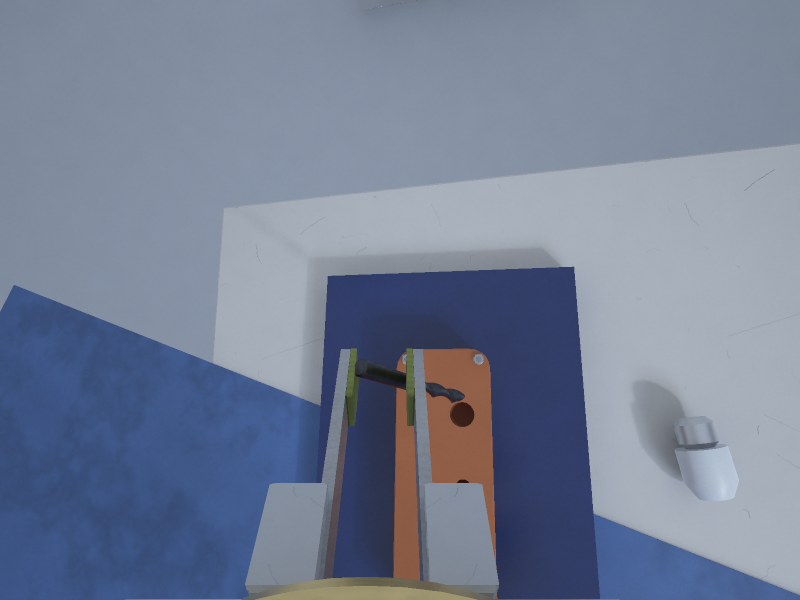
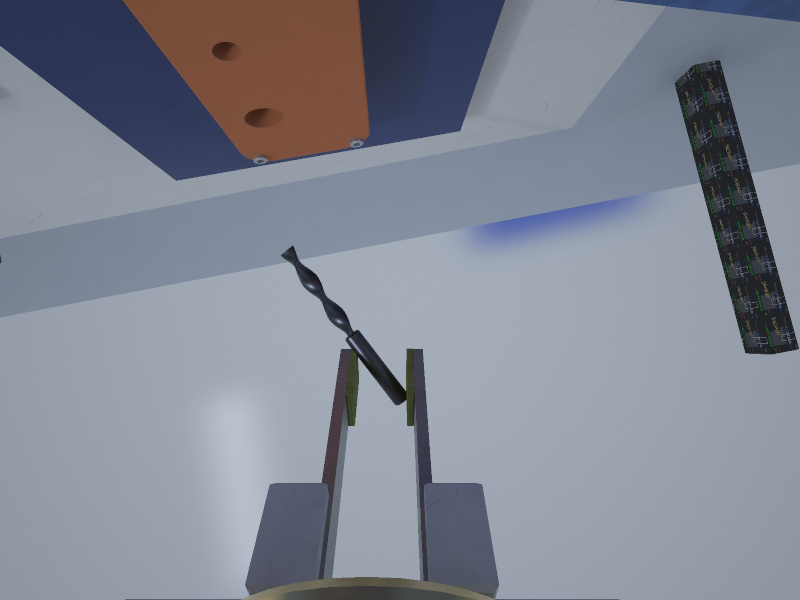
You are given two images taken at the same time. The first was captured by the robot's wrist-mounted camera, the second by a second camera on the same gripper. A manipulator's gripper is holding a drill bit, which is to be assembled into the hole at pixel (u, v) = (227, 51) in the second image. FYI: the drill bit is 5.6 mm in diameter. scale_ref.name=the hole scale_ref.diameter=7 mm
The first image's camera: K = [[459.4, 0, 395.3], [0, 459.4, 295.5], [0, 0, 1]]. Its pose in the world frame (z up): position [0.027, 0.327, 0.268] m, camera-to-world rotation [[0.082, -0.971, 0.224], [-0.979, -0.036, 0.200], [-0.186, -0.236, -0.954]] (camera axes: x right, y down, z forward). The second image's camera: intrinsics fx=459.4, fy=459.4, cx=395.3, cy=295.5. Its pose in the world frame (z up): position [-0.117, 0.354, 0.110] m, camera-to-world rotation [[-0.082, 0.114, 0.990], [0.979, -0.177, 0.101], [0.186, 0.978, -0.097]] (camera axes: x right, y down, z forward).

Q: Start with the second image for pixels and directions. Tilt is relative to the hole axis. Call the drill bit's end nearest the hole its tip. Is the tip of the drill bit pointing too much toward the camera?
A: Yes
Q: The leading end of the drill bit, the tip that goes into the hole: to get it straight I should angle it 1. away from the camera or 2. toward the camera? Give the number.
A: 1
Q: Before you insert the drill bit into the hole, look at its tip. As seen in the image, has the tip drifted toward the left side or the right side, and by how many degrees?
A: The left side, 27.7 degrees
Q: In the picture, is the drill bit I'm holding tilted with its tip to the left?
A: Yes
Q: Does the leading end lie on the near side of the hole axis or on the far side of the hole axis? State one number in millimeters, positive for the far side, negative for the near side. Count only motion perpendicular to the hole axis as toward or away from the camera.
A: 39.7
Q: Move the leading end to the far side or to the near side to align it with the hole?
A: Near side
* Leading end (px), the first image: (459, 397)
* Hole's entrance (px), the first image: (463, 487)
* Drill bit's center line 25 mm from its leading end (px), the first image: (425, 387)
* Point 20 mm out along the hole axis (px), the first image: (461, 494)
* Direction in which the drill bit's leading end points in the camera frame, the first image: [0.60, 0.31, 0.73]
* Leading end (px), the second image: (286, 250)
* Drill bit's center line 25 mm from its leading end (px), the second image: (334, 312)
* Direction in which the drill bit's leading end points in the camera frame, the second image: [-0.60, -0.80, -0.05]
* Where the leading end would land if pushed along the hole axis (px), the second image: (266, 129)
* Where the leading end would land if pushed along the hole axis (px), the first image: (463, 399)
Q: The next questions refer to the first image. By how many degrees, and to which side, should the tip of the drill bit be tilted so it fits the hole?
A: 26.6° to the left
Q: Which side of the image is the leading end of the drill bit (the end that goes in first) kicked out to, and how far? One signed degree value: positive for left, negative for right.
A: -26.6°
